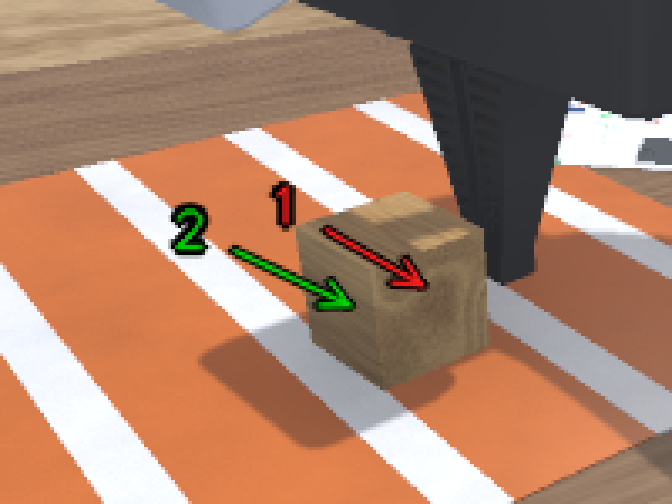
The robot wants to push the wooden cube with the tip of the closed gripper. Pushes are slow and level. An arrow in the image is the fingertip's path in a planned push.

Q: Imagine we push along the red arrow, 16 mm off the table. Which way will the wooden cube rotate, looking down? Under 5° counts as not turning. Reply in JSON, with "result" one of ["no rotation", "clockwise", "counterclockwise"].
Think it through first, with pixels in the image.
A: The push goes from [326, 230] to [421, 284].
In the image, it goes mostly right.
The center of mass is at [394, 287]. Projected to the push's height, it's at [395, 293].
The push's line passes above the center of mass.
Pushing right, above the center of mass, turns it clockwise.
Answer: {"result": "clockwise"}
